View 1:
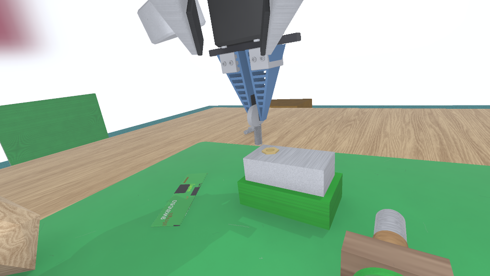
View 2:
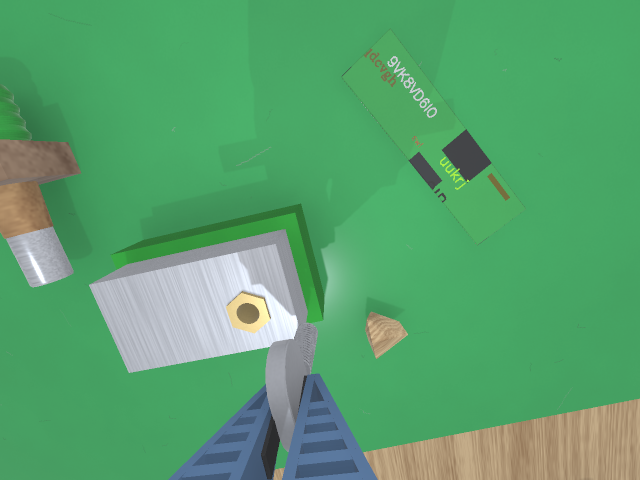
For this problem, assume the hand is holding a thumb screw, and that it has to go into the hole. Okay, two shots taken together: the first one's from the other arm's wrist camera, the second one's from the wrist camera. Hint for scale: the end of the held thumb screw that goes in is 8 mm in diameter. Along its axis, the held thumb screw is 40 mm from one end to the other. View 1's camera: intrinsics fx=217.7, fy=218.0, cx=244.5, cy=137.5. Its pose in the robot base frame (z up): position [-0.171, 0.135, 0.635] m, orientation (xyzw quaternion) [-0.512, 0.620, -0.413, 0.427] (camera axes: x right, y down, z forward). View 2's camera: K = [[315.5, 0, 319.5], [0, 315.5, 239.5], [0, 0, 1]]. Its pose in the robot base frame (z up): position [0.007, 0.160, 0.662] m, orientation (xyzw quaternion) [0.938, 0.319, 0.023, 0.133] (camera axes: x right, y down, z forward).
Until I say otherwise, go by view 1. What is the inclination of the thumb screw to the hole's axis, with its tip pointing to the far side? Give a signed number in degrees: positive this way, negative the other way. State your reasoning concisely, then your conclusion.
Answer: If it were straight, the thumb screw would be seen about 71° from end-on
It's seen about 69° from end-on
Its tail end leans 71 - 69 = 2° to the near side, so its tip points to the far side
So: 2
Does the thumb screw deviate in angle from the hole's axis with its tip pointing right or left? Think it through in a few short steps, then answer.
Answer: Tip at [258, 143]
30 mm back along its center line: [256, 115]
If it were straight, that would be at [255, 115]
The difference has a component of 0.9 px right
At about 1.02 px/mm, that's 0.9 / 1.02 = 0.9 mm
Its tail end leans asin(0.9 / 30) = 2° that way, so its tip points left
So: Left
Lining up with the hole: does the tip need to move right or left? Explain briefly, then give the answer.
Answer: Tip at [258, 143], hole at [270, 150]
Gap along the axis ≈ 0.3 mm
Pushed straight in, it lands at [258, 144]
Its miss has a component of 11.1 px left
Scale that way ≈ 1.03 px/mm
Offset = 11.1 / 1.03 = 10.8 mm
So: Right
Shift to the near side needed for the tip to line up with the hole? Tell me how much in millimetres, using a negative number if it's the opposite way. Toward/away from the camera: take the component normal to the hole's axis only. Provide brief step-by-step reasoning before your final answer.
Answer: View 1: tip at [258, 143], hole at [270, 150]
View 2: tip at [307, 332], hole at [247, 313]
Let g be the gap along the axis, d the offset away from view 1's camera, and s the offset to the right in view 1
s ≈ -10.8 mm
In view 1 it looks 7.1 mm out along the axis: 0.93 g + 0.36 d + 0.01 s = 7.1
In view 2 it looks 21.7 mm across the axis (right is positive): 0.95 d - 0.31 s = 21.7
Solving: g = 0.3 mm, d = 19.3 mm
So: 19.3
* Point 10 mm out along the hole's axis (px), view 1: [269, 139]
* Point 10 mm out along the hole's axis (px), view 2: [239, 328]
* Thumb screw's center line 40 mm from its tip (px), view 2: [285, 423]
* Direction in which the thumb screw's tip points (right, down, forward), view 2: [0.09, -0.25, 0.96]
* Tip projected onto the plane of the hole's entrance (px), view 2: [307, 331]
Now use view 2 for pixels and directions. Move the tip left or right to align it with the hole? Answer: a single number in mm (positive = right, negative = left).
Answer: -22.1
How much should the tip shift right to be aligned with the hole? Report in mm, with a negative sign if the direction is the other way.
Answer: -22.1
